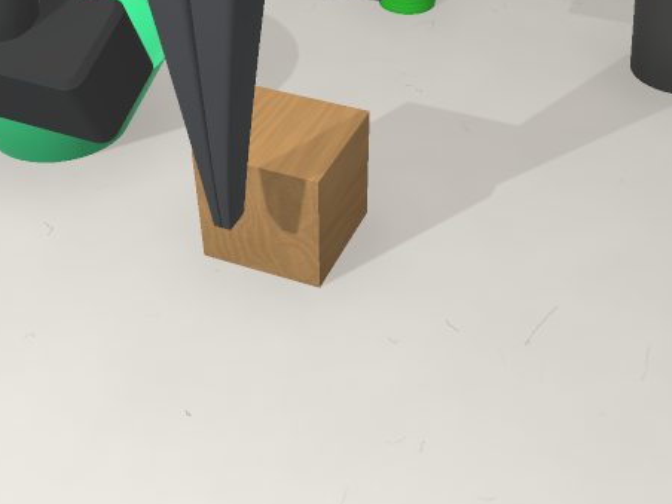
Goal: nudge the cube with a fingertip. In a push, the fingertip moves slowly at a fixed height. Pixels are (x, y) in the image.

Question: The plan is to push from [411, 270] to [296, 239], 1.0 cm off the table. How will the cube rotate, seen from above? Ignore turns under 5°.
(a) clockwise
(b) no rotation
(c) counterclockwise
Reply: a
